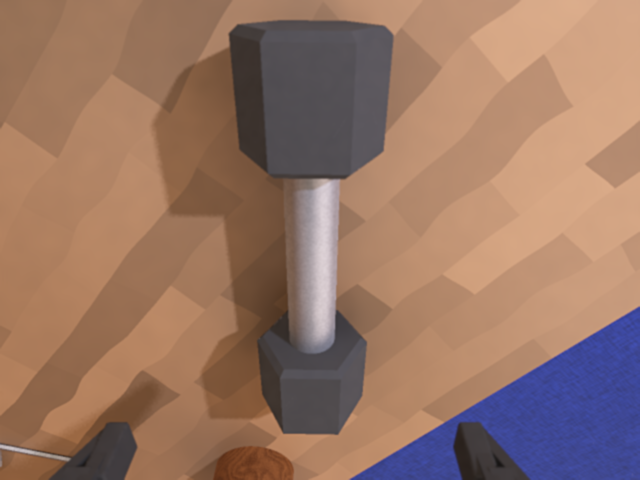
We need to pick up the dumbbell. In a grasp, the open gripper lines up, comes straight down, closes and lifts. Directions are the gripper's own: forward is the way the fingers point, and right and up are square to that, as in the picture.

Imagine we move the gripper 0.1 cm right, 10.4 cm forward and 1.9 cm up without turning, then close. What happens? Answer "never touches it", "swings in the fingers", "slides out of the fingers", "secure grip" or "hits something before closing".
swings in the fingers

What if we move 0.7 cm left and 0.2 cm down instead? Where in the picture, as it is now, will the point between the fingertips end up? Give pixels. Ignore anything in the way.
[266, 438]

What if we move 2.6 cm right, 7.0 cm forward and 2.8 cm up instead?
[372, 215]

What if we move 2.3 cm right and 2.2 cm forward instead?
[373, 369]

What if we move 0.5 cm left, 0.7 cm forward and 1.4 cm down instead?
[280, 440]

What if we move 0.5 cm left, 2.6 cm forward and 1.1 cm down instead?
[284, 383]

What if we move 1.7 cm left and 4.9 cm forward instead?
[254, 311]
